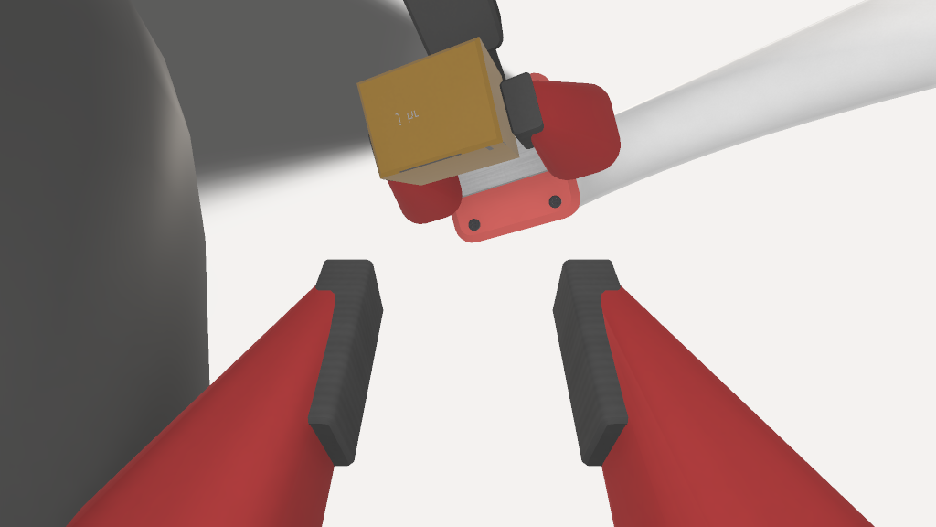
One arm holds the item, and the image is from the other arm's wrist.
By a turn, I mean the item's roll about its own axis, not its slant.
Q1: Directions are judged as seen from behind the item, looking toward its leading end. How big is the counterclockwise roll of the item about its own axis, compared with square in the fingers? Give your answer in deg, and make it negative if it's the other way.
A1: 2
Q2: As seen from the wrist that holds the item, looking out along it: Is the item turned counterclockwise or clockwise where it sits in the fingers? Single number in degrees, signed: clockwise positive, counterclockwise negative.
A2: -2
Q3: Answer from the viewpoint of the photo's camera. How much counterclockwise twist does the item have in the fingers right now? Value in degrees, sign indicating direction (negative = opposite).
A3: -2
